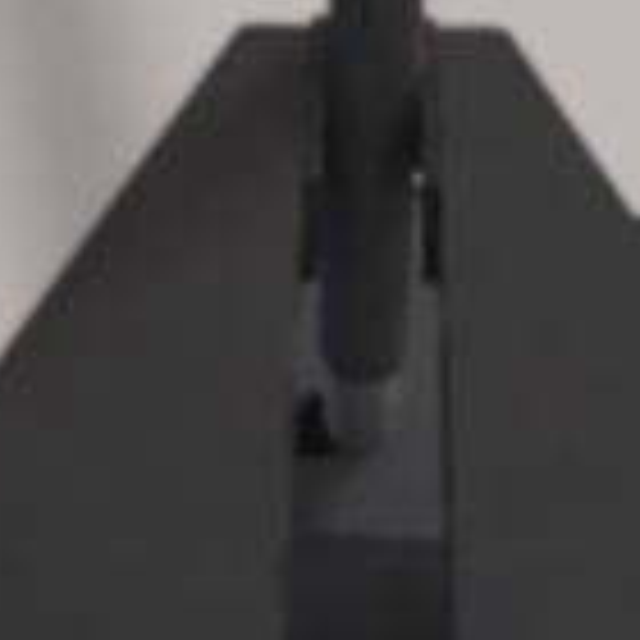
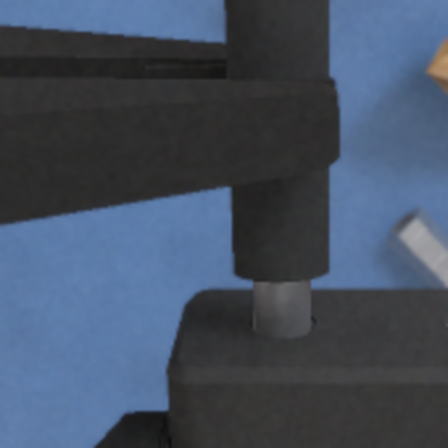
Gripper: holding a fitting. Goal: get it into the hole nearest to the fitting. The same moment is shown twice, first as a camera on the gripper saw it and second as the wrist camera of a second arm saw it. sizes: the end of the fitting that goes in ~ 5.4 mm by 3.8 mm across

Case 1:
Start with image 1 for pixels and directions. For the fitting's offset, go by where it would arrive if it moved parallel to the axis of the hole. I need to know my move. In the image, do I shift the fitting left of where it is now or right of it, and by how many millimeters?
Left of it, 2.3 mm

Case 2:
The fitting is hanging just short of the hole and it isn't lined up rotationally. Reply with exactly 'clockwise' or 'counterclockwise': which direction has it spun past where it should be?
counterclockwise

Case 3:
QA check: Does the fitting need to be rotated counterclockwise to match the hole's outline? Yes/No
No

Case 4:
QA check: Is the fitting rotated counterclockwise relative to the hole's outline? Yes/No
Yes
